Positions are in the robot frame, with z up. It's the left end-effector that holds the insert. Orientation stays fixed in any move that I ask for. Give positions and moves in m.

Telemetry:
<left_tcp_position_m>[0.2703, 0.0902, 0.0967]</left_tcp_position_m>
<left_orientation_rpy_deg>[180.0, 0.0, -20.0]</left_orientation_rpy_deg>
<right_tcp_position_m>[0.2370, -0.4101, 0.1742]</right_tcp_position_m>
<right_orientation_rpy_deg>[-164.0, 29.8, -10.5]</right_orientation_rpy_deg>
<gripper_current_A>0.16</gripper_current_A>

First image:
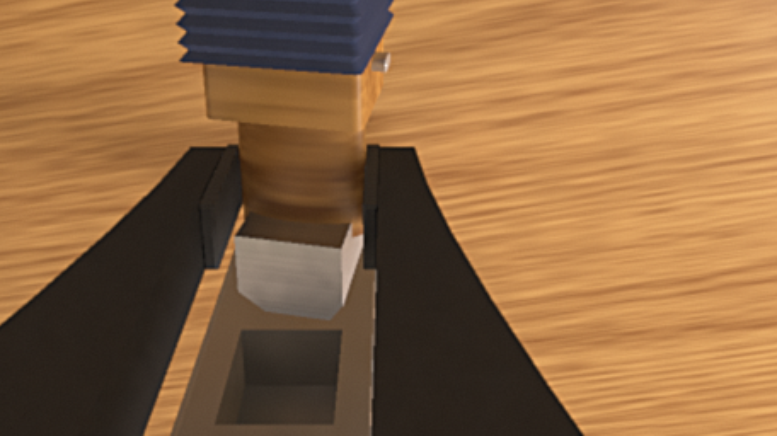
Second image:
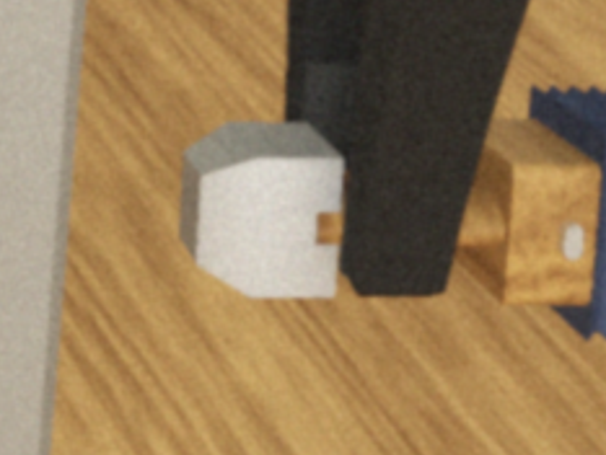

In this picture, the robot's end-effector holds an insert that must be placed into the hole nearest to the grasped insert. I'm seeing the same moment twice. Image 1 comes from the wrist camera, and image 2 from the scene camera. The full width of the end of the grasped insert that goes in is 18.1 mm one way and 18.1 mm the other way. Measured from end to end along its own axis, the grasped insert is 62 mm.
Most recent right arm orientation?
[-164.0, 29.8, -10.5]
